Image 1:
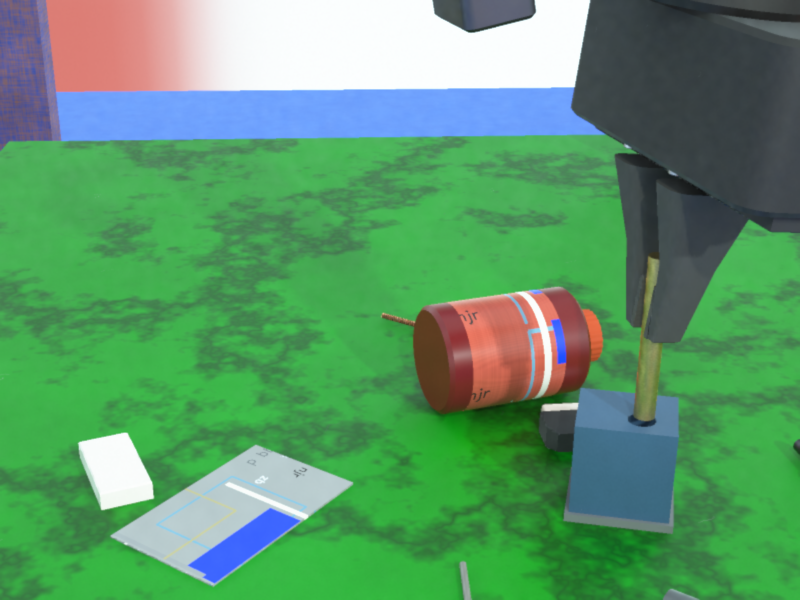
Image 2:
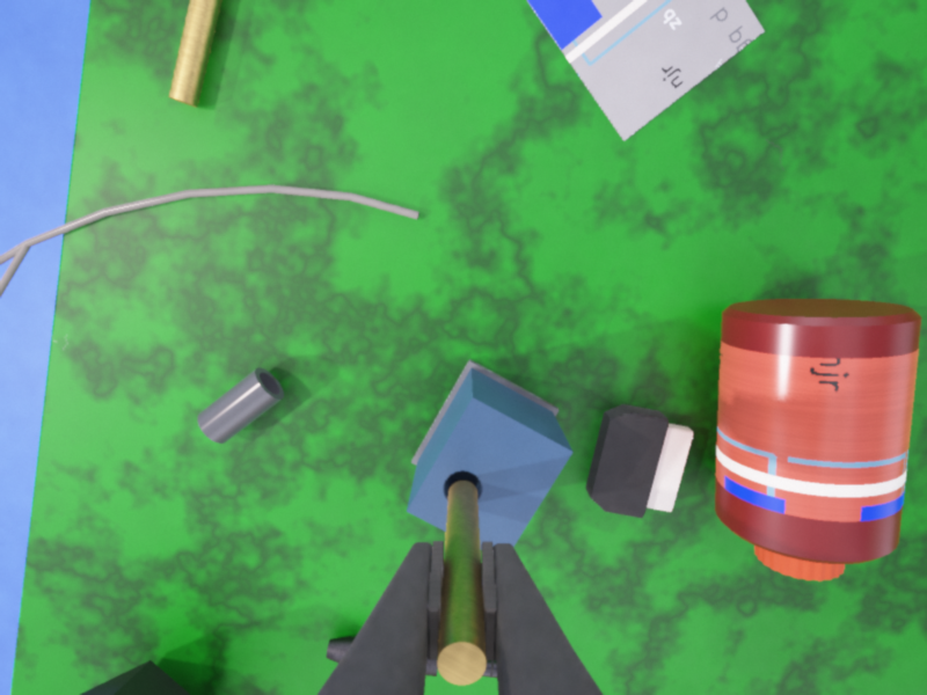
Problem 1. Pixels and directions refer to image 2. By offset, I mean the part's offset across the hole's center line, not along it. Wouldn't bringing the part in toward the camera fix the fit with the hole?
Yes

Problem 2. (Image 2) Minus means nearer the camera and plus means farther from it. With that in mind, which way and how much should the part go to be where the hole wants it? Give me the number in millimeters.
-0.9 mm

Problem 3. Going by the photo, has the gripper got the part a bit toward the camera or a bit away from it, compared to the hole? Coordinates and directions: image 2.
A bit away from the camera, 0.9 mm.
